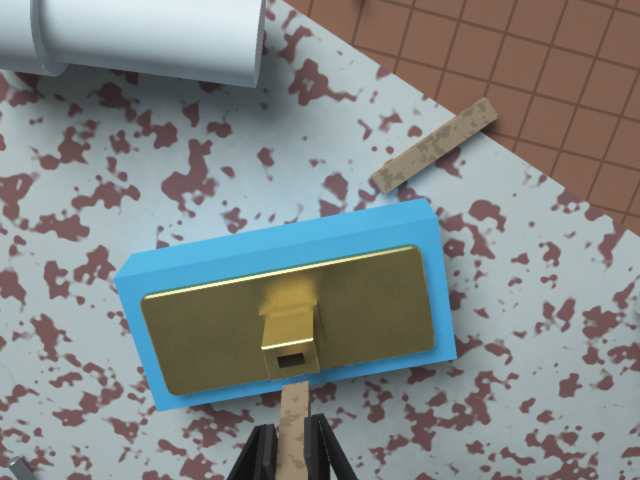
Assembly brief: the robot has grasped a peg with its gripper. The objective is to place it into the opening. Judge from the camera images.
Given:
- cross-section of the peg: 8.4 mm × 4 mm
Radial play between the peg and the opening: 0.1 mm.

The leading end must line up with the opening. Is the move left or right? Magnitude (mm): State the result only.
2.1 mm left
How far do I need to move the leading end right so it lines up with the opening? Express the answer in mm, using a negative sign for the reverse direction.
-2.1
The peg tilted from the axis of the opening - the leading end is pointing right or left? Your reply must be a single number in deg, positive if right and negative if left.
0
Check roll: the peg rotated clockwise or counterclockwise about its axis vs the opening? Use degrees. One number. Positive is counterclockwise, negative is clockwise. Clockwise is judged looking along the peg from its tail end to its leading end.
+1
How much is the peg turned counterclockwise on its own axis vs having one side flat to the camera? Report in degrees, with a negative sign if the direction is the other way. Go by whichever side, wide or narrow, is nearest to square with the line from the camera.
+15
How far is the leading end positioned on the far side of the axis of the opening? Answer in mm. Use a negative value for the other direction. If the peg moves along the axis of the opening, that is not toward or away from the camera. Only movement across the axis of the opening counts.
+5.0
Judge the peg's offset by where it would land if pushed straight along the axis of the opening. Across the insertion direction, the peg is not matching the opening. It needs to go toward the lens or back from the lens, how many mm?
Toward the lens, 5.0 mm.
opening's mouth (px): (291, 360)
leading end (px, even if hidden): (296, 387)
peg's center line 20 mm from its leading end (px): (295, 426)
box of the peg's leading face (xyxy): [284, 381, 309, 393]
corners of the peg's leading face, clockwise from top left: (284, 386), (307, 381), (309, 389), (286, 393)
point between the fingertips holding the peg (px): (295, 444)
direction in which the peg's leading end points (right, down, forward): [-0.02, -0.34, 0.94]
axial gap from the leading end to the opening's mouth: 8.2 mm
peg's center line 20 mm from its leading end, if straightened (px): (295, 426)
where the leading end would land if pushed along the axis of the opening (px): (297, 373)
